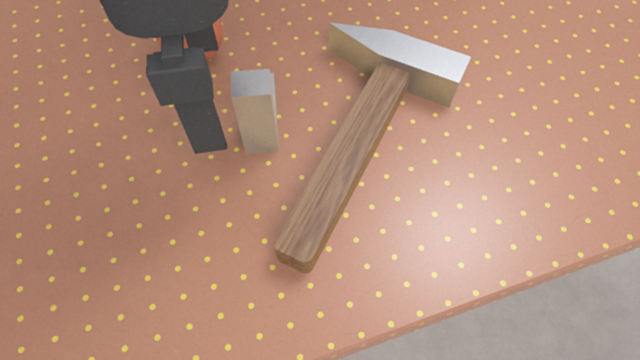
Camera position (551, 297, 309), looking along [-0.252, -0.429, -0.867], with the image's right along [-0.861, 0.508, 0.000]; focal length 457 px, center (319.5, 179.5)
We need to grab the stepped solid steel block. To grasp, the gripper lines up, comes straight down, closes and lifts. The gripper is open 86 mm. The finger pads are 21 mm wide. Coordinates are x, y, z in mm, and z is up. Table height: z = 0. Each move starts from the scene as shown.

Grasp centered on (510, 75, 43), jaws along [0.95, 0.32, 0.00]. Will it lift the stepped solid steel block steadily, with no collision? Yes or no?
No

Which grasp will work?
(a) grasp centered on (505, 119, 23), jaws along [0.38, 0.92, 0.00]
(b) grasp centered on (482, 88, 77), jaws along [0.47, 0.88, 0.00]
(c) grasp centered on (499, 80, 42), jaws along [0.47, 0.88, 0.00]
(c)

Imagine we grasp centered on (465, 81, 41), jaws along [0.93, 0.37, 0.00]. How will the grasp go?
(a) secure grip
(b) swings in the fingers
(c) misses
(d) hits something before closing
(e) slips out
a

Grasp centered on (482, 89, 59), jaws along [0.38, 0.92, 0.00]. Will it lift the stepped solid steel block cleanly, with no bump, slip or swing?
Yes.

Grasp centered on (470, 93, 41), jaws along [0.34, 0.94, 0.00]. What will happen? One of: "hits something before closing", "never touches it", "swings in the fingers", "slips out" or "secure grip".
secure grip

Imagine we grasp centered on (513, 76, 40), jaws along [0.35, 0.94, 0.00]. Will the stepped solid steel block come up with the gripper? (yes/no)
no

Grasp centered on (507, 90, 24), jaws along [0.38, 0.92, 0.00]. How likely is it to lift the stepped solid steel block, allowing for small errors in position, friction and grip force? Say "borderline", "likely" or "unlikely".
borderline
